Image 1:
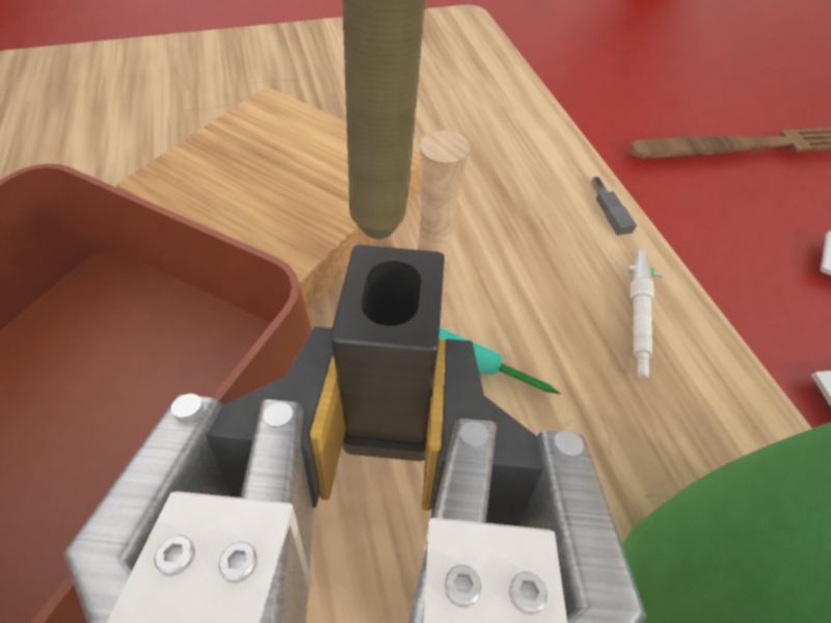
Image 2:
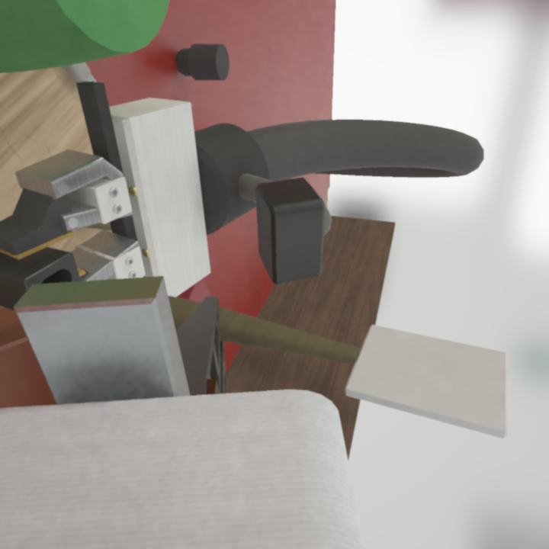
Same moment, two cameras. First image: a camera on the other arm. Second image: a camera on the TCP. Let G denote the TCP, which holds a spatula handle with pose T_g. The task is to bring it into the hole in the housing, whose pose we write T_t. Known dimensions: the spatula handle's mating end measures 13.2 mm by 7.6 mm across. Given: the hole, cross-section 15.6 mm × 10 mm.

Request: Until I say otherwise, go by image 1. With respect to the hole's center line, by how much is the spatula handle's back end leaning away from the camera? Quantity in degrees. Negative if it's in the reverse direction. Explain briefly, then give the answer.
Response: If it were straight, the spatula handle would be seen about 50° from end-on
It's seen about 51° from end-on
Its back end leans 51 - 50 = 1° away from the camera, so its leading end points towards the camera
=> 1
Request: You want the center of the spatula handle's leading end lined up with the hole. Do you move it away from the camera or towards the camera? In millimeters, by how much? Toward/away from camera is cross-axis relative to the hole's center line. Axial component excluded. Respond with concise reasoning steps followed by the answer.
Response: Image 1: leading end at (379, 221), hole at (391, 291)
Image 2: leading end at (95, 294), hole at (56, 284)
Let g be the gap along the axis, d the offset away from image 1's camera, and s the offset to the right in image 1
s ≈ -1.8 mm
In image 1 it looks 10.2 mm out along the axis: 0.67 g + 0.74 d + 0.01 s = 10.2
In image 2 it looks 14.1 mm out along the axis: 0.69 g - 0.45 d - 0.56 s = 14.1
Solving: g = 17.6 mm, d = -2.1 mm
=> away, 2.1 mm
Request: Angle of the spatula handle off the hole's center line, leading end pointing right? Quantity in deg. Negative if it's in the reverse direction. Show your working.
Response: Leading end at (379, 221)
20 mm back along its center line: (383, 82)
If it were straight, that would be at (376, 81)
The difference has a component of 7.2 px right
At about 8.88 px/mm, that's 7.2 / 8.88 = 0.8 mm
Its back end leans asin(0.8 / 20) = 2° that way, so its leading end points left
=> -2
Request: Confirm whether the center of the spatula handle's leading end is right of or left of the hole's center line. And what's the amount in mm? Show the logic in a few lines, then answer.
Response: Leading end at (379, 221), hole at (391, 291)
Gap along the axis ≈ 17.6 mm
Pushed straight in, it lands at (381, 300)
Its miss has a component of 10.4 px left
Scale that way ≈ 5.69 px/mm
Offset = 10.4 / 5.69 = 1.8 mm
=> left, 1.8 mm
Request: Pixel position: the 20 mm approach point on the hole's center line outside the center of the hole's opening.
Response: (392, 198)
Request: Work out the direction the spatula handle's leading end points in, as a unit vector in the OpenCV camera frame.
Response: [-0.08, 0.64, 0.77]
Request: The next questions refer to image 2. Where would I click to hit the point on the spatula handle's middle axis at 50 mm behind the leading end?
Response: (205, 320)
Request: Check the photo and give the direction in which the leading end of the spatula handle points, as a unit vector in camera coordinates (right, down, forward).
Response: [-0.91, -0.16, 0.37]
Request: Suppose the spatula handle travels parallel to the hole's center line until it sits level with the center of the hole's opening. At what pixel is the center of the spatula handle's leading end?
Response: (61, 285)
